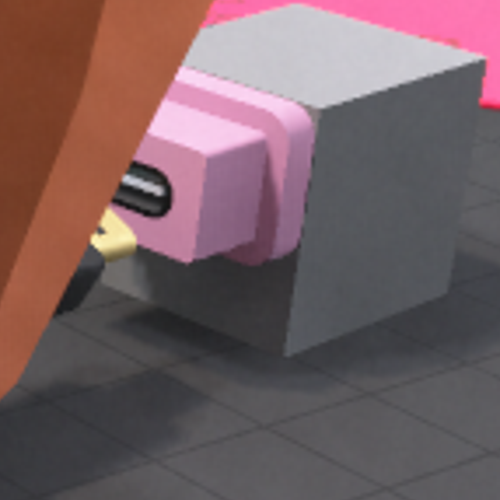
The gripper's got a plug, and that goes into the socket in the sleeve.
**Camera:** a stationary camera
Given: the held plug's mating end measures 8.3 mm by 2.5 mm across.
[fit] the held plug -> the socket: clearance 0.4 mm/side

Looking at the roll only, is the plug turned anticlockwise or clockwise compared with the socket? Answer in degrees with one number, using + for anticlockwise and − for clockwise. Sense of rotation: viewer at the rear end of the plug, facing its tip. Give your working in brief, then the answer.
Across its tip, its midline runs from (70, 182) to (135, 251)
Matched to the socket, that would run from (63, 201) to (142, 232)
So it's rolled about 26° clockwise
Answer: -26
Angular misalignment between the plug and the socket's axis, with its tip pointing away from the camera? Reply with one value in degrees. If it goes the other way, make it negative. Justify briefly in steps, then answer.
Tip at (102, 216)
10 mm back along its center line: (20, 240)
If it were straight, that would be at (19, 243)
The difference has a component of 1.6 px nearer to the camera
At about 9.25 px/mm, that's 1.6 / 9.25 = 0.2 mm
Its rear end leans asin(0.2 / 10) = 1° that way, so its tip points further from the camera
Answer: 1
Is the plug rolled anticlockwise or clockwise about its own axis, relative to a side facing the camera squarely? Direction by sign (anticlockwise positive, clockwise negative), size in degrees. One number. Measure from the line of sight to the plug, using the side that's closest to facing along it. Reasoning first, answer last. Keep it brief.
Across its tip, its midline runs from (70, 182) to (135, 251)
Square to the camera, that would run from (88, 168) to (117, 264)
So it's rolled about 34° anticlockwise
Answer: 34
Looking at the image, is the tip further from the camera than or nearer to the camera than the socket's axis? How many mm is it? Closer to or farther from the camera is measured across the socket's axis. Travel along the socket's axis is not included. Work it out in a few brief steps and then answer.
Tip at (102, 216), socket at (123, 182)
Gap along the axis ≈ 5.7 mm
Pushed straight in, it lands at (148, 202)
Its miss has a component of 16.9 px nearer to the camera
Scale that way ≈ 9.32 px/mm
Offset = 16.9 / 9.32 = 1.8 mm
Answer: nearer, 1.8 mm
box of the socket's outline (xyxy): [81, 153, 167, 211]
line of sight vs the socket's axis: 42 degrees
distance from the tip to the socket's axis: 2.8 mm
